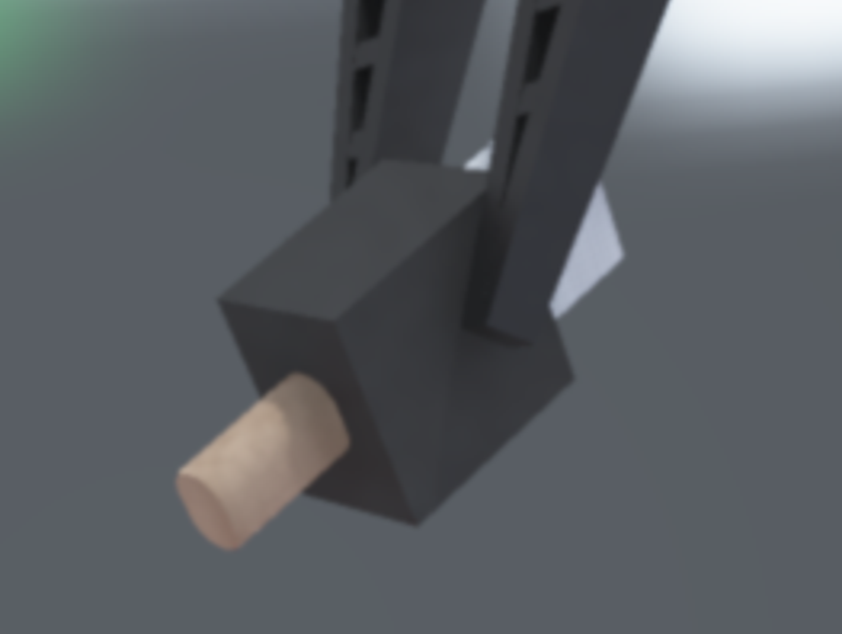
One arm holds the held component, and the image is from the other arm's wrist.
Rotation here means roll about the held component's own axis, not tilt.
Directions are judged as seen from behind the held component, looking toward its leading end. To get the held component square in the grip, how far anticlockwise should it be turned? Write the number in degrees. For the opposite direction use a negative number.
-14

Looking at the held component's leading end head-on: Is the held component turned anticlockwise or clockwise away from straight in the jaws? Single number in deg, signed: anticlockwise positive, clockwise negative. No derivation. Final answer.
-14
